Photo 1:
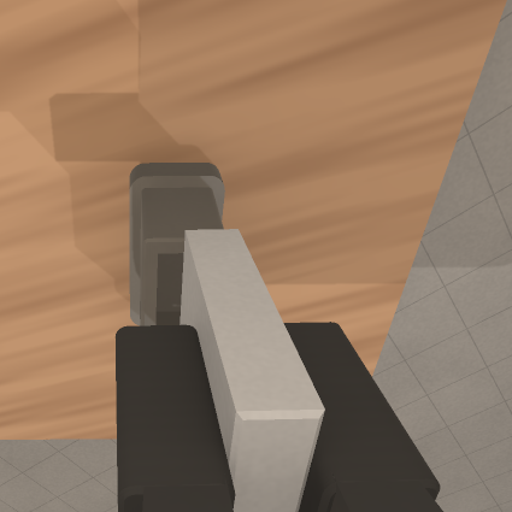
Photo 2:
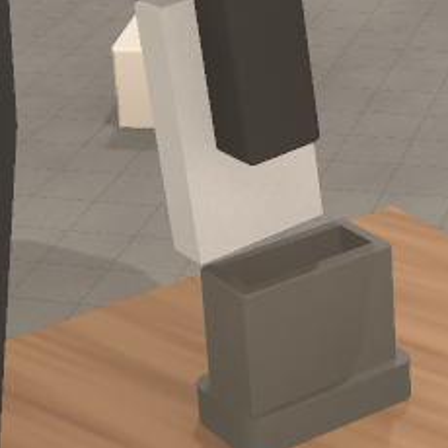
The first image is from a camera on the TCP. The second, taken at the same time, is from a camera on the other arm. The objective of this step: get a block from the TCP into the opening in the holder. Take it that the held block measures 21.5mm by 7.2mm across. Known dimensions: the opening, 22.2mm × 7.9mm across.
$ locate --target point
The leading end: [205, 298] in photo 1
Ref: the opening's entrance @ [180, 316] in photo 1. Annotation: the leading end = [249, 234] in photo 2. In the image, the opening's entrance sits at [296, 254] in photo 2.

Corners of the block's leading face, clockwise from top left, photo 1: [188, 232], [233, 231], [219, 355], [181, 356]
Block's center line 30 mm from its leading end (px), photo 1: [244, 437]
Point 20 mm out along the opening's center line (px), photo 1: [191, 401]
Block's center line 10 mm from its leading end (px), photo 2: [240, 172]
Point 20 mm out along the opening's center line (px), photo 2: [288, 129]
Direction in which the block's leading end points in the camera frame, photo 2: [0.16, 0.93, 0.33]
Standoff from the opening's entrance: 4.1 mm
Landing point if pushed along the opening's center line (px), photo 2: [251, 259]
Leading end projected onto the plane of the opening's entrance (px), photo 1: [202, 284]
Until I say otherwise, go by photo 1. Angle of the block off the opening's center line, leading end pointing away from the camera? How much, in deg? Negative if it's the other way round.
3
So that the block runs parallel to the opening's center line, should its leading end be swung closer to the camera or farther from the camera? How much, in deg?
Closer, 3 deg
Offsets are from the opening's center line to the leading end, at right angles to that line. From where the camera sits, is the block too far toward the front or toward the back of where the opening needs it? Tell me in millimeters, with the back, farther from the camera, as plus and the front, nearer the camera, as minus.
-5.2 mm
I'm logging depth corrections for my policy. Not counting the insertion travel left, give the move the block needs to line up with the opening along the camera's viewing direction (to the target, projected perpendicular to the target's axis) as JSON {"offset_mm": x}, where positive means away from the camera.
{"offset_mm": 5.2}
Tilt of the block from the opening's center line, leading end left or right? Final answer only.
Left
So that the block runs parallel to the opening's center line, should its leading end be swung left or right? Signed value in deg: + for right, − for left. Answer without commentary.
2
